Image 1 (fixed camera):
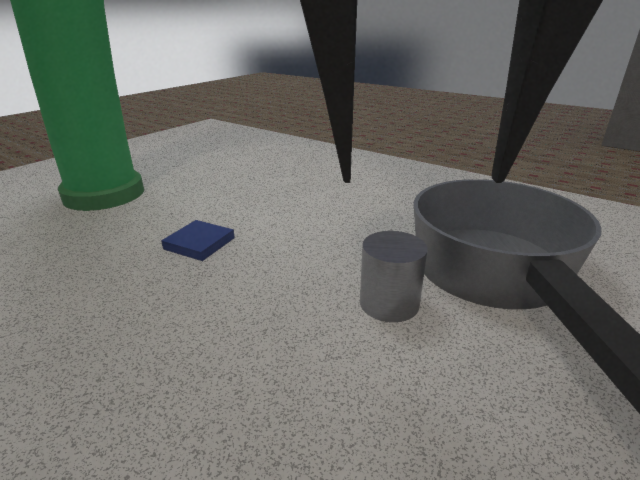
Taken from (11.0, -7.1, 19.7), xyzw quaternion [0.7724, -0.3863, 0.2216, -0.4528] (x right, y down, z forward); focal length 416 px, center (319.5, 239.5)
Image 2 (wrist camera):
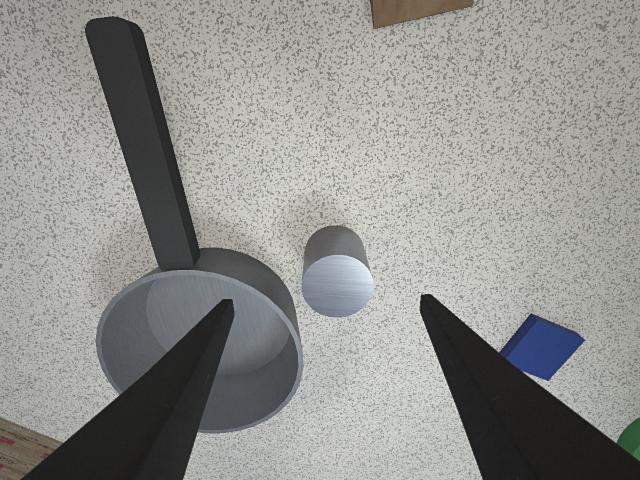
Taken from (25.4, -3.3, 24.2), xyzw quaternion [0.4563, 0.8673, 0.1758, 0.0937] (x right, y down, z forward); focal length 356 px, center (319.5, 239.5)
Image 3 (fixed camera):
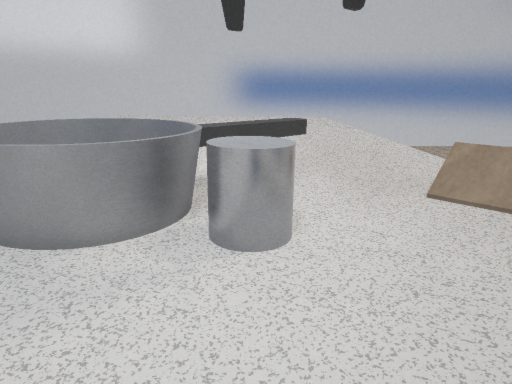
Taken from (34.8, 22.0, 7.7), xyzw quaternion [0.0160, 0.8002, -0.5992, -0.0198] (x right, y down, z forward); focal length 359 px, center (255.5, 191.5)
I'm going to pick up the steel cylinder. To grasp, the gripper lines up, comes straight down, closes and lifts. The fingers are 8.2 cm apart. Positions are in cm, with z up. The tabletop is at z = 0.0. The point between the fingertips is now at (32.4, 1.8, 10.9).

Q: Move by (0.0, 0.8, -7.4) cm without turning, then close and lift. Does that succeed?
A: No.
